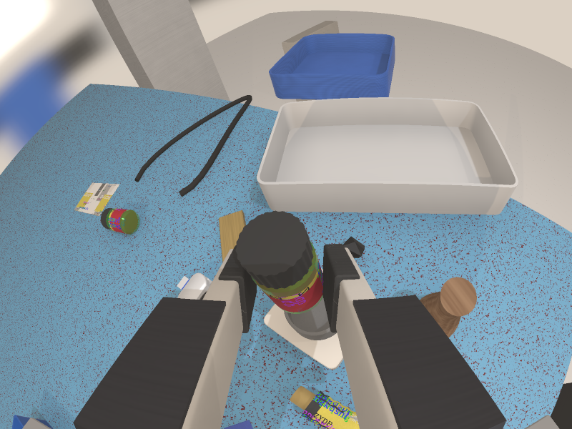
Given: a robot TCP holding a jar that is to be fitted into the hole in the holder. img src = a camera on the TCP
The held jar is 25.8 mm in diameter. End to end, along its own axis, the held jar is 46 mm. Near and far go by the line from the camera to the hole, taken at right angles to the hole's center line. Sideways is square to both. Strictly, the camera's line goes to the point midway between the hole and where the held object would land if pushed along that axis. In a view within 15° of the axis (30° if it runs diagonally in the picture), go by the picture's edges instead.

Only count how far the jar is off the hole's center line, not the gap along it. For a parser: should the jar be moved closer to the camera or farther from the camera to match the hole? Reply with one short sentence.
It should be moved closer to the camera.
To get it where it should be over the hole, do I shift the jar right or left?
right
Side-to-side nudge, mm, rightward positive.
3.4 mm
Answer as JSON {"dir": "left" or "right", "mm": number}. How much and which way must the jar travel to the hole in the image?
{"dir": "right", "mm": 3.4}
